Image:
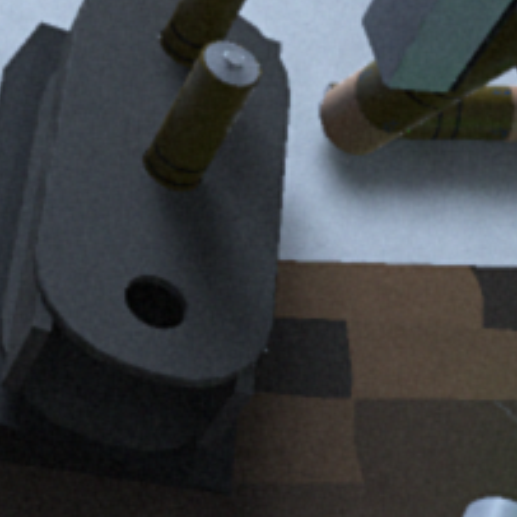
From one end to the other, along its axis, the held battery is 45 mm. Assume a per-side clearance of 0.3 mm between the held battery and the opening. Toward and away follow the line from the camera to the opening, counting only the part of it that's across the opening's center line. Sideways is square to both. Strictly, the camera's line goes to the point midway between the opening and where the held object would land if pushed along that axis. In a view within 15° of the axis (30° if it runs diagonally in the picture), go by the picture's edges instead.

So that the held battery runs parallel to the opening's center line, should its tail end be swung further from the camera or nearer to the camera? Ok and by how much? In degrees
Further, 19°

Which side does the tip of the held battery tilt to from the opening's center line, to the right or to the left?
Left

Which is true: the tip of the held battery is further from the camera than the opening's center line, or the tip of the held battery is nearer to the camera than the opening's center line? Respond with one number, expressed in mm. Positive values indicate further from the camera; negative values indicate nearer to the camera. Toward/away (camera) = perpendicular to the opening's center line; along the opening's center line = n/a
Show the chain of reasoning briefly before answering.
Tip at [352, 120], opening at [156, 301]
Gap along the axis ≈ 52.3 mm
Pushed straight in, it lands at [205, 339]
Its miss has a component of 6.3 px nearer to the camera
Scale that way ≈ 4.45 px/mm
Offset = 6.3 / 4.45 = 1.4 mm
Answer: -1.4
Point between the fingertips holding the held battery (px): [477, 61]
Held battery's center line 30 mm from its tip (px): [478, 40]
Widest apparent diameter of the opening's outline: 68 px
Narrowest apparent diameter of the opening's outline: 49 px
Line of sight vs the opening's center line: 44°
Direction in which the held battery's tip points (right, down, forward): [-0.29, 0.15, 0.94]
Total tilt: 23°
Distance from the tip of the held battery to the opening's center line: 10.1 mm
